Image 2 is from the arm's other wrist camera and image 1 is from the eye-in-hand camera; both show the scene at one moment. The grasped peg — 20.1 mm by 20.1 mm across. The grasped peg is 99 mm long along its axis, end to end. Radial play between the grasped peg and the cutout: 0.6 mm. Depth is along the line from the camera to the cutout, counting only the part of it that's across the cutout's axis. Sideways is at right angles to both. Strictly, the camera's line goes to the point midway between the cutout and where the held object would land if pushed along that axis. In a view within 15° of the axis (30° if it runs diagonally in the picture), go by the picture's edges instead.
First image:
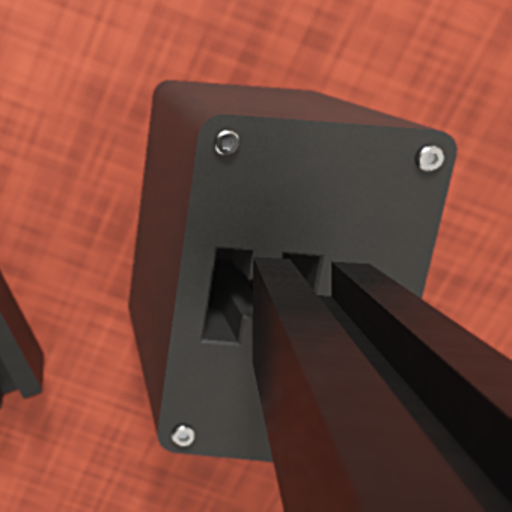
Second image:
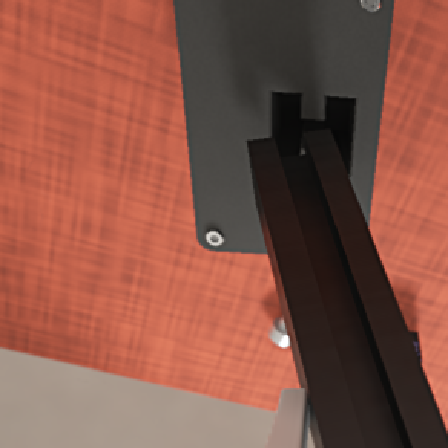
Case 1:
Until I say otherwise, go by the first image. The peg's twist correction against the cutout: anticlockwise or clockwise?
The twist correction is clockwise.
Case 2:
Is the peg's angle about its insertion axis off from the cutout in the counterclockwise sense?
Yes.
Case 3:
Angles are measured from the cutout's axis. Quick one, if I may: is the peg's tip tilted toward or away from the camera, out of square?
Away
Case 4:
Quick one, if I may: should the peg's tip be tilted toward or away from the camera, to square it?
Toward
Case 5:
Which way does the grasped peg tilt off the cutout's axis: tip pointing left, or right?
Right
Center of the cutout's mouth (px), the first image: x=260, y=299
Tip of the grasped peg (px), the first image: x=308, y=312
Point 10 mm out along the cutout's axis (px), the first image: x=277, y=324
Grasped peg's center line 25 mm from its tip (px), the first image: x=335, y=354
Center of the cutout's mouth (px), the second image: x=312, y=135
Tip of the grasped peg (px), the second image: x=290, y=165
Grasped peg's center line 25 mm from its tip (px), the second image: x=312, y=234
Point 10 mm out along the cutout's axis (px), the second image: x=310, y=152
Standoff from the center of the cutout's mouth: 10.8 mm
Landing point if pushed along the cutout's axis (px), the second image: x=293, y=147
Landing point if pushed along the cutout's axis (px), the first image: x=287, y=286
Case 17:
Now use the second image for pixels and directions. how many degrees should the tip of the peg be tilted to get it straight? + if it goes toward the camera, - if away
-11.2°
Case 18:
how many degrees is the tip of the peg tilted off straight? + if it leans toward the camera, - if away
+11.2°
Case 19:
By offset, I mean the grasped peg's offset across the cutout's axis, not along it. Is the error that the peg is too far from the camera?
Yes
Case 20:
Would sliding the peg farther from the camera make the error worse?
Yes
